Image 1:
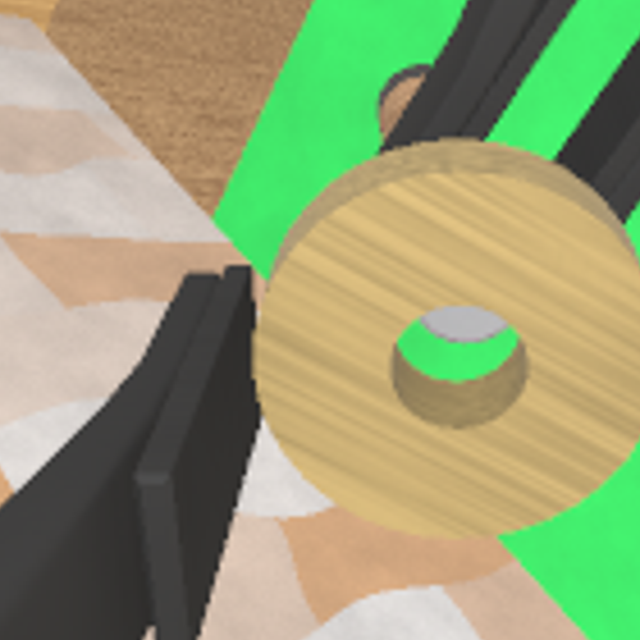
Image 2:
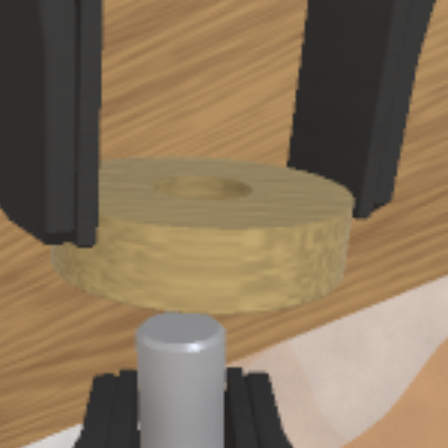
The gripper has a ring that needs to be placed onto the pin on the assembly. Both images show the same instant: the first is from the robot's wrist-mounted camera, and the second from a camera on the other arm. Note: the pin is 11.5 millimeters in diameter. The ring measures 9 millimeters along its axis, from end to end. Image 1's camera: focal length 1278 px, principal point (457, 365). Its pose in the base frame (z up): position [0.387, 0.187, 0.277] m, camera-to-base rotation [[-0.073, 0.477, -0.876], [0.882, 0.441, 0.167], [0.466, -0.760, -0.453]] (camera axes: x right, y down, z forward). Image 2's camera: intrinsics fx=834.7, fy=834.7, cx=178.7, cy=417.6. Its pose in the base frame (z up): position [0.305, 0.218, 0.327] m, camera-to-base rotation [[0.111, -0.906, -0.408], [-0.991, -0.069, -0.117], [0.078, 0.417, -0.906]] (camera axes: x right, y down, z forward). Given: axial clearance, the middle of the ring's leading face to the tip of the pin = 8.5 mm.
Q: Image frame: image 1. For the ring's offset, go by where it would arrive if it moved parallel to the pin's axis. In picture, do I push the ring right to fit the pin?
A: Yes

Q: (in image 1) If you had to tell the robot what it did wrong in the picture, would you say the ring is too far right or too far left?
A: I'd say it's too far left.

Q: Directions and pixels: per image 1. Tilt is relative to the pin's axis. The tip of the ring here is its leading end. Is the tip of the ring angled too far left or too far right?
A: Too far right

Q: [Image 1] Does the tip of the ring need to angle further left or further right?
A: Further left
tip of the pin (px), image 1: (468, 295)
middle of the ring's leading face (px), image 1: (456, 323)
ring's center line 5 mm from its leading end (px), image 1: (458, 347)
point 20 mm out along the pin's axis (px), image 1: (492, 388)
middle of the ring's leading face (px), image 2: (197, 262)
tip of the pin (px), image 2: (180, 326)
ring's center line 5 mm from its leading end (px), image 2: (199, 221)
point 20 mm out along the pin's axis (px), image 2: (178, 168)
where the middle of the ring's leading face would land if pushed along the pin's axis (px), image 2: (197, 325)
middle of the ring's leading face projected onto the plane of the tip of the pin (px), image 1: (448, 287)

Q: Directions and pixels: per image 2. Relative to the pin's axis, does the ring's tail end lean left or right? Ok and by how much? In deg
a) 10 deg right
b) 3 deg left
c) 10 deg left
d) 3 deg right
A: d

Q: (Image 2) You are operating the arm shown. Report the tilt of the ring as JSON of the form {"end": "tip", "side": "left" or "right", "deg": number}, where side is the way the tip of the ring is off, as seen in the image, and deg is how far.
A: {"end": "tip", "side": "left", "deg": 3}
